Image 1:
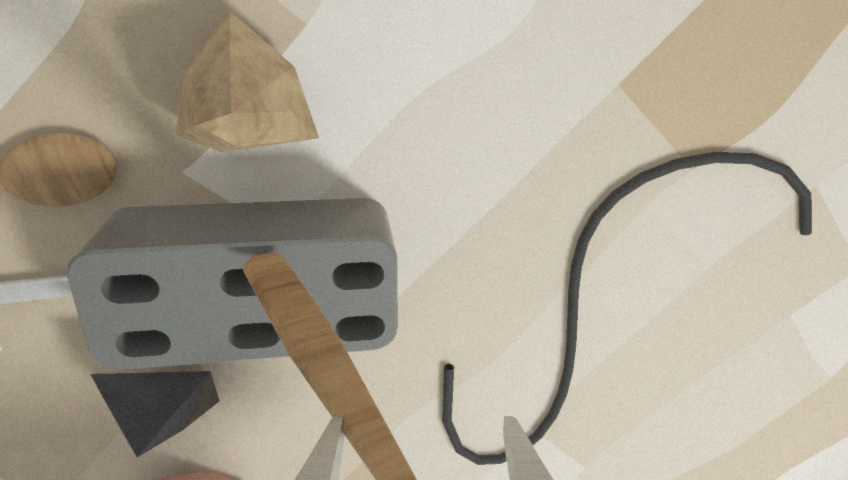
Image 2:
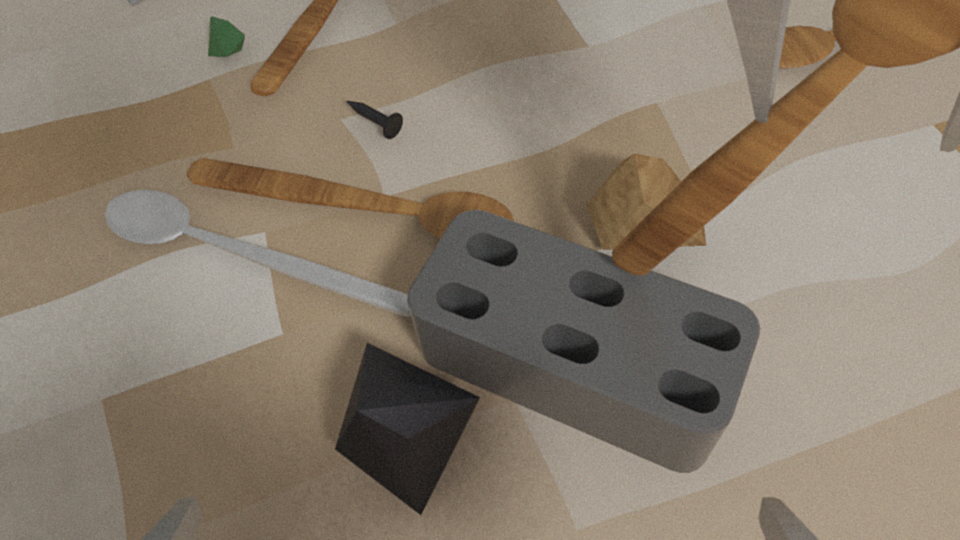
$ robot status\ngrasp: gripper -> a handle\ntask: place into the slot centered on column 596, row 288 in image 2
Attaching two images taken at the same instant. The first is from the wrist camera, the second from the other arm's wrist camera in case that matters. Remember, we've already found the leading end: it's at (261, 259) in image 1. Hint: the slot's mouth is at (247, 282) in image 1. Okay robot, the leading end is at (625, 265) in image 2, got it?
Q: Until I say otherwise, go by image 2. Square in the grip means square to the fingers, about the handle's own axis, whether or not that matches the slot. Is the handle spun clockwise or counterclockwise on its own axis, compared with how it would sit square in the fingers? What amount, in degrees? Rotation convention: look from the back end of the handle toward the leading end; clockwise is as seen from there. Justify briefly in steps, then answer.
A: Across its leading end, its midline runs from (614, 259) to (636, 271)
Square in the fingers, that would run from (614, 259) to (636, 271)
So it's rolled about 0°
=> 0 degrees

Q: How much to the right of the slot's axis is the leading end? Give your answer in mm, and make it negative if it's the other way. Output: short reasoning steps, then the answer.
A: Leading end at (625, 265), slot at (596, 288)
Gap along the axis ≈ 3.4 mm
Pushed straight in, it lands at (624, 271)
Its miss has a component of 24.6 px right
Scale that way ≈ 2.97 px/mm
Offset = 24.6 / 2.97 = 8.3 mm
=> 8.3

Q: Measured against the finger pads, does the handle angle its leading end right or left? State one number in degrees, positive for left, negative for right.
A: 29

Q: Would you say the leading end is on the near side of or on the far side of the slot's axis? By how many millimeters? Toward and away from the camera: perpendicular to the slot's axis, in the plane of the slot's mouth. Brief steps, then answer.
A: Image 2: leading end at (625, 265), slot at (596, 288)
Image 1: leading end at (261, 259), slot at (247, 282)
Let g be the gap along the axis, d the offset away from image 2's camera, and s the offset to the right in image 2
s ≈ 8.3 mm
In image 2 it looks 9.1 mm out along the axis: 0.53 g + 0.85 d - 0.03 s = 9.1
In image 1 it looks -8.6 mm out along the axis: 0.5 g - 0.74 d - 0.44 s = -8.6
Solving: g = 3.3 mm, d = 8.9 mm
=> Far side, 8.9 mm

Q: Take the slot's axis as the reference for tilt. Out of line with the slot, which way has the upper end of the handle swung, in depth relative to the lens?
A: Toward the lens

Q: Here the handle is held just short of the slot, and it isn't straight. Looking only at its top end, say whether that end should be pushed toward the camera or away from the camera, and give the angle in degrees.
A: Away from the camera, 5°

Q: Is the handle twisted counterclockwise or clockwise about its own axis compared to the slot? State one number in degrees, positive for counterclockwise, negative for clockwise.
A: 1

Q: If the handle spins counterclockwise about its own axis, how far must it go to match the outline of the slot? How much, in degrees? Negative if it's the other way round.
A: -1

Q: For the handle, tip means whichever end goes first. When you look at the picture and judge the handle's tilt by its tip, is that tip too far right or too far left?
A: The tip is too far left.

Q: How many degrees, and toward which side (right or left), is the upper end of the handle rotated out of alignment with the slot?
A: 20° to the right

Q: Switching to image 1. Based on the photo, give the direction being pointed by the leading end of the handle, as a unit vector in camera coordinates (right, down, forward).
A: [-0.48, -0.39, 0.79]

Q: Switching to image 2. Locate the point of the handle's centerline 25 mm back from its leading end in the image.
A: (660, 234)

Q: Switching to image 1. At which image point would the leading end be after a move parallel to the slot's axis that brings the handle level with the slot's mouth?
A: (262, 255)

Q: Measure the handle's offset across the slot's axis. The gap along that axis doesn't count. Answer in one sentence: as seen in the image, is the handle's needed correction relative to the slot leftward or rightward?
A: Its needed correction is leftward.

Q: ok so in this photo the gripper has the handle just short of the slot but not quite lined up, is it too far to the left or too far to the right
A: too far to the right
